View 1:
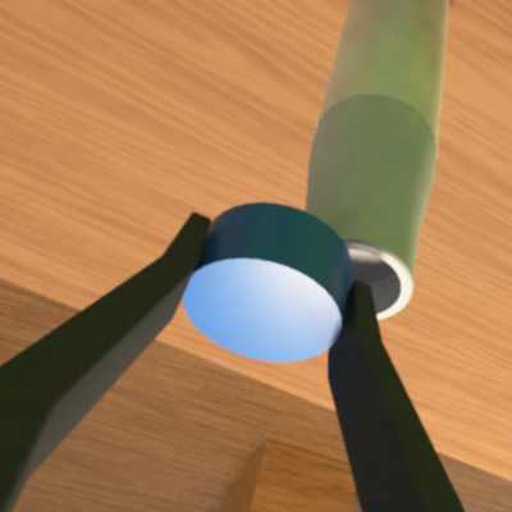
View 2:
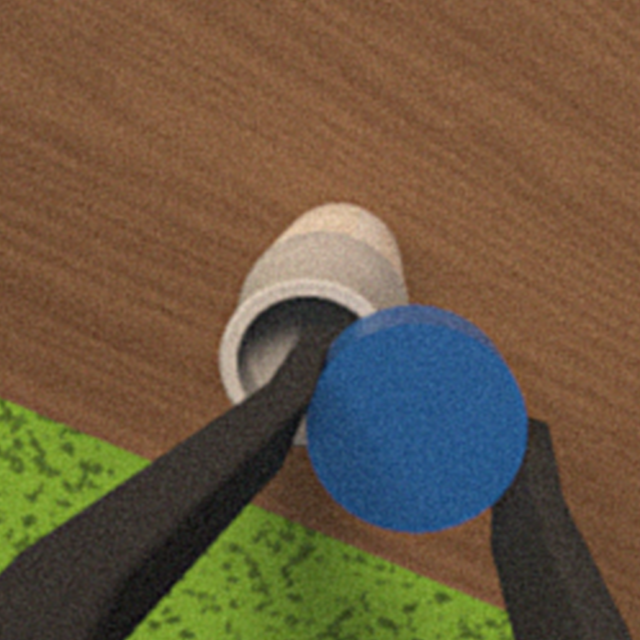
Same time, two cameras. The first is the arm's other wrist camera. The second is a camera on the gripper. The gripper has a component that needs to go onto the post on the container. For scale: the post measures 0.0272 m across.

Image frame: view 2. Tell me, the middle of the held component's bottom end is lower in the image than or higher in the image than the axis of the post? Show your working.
Leading end at [414, 403], post at [310, 366]
Gap along the axis ≈ 0.2 mm
Pushed straight on, it lands at [414, 402]
Its miss has a component of 41.0 px toward the bottom of the picture
Scale that way ≈ 6.12 px/mm
Offset = 41.0 / 6.12 = 6.7 mm
Answer: lower
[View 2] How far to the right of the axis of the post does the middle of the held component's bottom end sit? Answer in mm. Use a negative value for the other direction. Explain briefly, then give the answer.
Leading end at [414, 403], post at [310, 366]
Gap along the axis ≈ 0.2 mm
Pushed straight on, it lands at [414, 402]
Its miss has a component of 101.1 px to the right
Scale that way ≈ 6.43 px/mm
Offset = 101.1 / 6.43 = 15.7 mm
Answer: 15.7
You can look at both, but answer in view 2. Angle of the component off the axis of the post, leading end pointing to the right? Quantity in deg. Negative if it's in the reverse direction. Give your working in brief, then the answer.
Leading end at [414, 403]
10 mm back along its center line: [417, 420]
If it were straight, that would be at [417, 420]
The difference has a component of 0.3 px to the right
At about 6.68 px/mm, that's 0.3 / 6.68 = 0.0 mm
Its rear end leans asin(0.0 / 10) = 0° that way
Answer: 0
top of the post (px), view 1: [351, 284]
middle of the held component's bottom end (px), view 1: [278, 258]
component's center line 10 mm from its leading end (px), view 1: [268, 292]
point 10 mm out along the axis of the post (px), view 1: [345, 319]
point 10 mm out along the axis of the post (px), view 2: [306, 381]
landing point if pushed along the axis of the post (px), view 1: [278, 257]
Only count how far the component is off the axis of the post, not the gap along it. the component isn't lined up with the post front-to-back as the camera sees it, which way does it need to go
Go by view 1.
back, away from the camera
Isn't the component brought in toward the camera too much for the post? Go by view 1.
Yes
